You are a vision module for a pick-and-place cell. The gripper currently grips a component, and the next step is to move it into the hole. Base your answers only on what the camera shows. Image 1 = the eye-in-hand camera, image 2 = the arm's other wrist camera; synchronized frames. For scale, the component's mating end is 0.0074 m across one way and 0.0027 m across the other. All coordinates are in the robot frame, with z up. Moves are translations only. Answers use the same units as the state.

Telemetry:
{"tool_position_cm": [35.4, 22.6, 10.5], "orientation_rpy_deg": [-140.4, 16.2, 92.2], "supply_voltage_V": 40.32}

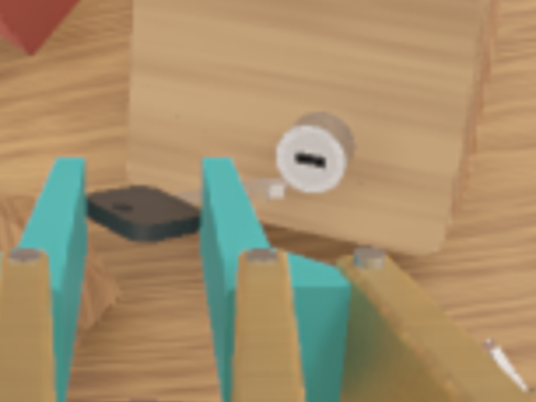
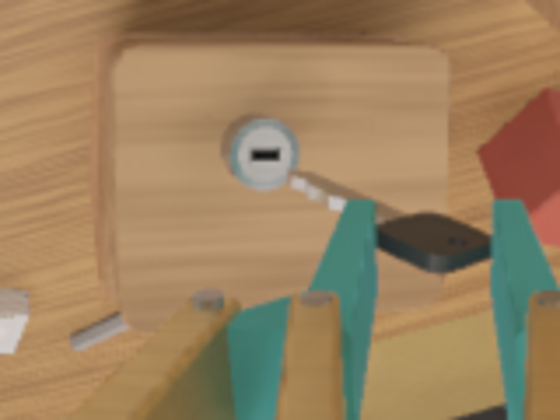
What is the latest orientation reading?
[-140.4, 16.2, 92.2]
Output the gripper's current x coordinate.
35.4 cm
